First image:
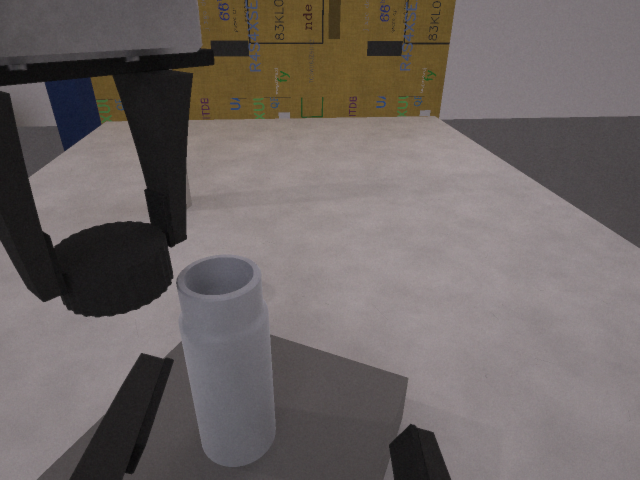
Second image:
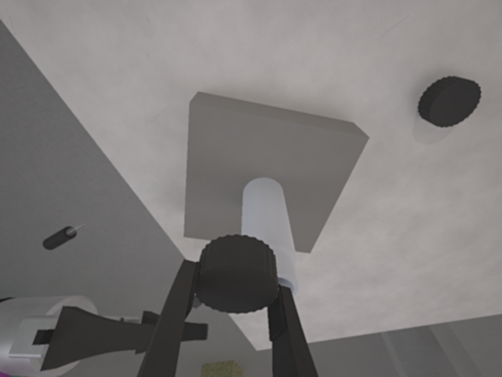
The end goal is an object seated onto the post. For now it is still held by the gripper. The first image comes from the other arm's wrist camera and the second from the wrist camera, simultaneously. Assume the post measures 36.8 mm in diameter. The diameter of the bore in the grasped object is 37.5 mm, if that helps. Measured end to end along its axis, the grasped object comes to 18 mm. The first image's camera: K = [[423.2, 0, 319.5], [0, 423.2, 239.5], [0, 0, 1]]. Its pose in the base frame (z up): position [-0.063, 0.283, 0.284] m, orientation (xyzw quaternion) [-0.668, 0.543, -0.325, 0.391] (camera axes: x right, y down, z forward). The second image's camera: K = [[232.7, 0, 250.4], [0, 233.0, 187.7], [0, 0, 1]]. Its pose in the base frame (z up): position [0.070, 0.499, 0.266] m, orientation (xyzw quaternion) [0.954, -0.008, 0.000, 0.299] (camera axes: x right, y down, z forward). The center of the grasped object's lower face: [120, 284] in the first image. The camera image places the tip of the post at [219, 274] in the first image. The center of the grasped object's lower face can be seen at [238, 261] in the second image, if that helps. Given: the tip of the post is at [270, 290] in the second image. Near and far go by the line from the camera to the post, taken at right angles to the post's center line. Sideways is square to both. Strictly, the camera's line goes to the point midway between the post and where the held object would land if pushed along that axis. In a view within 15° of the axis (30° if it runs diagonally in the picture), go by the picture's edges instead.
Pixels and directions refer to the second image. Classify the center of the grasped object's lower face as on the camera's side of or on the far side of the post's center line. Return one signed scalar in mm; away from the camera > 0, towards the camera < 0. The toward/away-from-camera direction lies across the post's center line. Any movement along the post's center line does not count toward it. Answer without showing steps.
-34.9
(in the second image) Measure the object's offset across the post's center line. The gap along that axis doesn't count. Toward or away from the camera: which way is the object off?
Toward the camera
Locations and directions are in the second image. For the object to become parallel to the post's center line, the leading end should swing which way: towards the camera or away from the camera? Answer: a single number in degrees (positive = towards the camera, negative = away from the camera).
0
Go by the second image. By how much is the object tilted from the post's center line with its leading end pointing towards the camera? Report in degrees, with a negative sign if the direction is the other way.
0
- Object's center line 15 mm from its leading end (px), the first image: [111, 253]
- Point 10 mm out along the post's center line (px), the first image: [216, 255]
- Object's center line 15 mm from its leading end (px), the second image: [236, 285]
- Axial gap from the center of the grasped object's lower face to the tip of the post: 3.3 mm
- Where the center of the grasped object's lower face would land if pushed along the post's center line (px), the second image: [238, 256]
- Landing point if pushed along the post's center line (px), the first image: [121, 290]
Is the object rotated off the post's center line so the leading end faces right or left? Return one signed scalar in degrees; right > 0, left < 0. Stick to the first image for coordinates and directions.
1
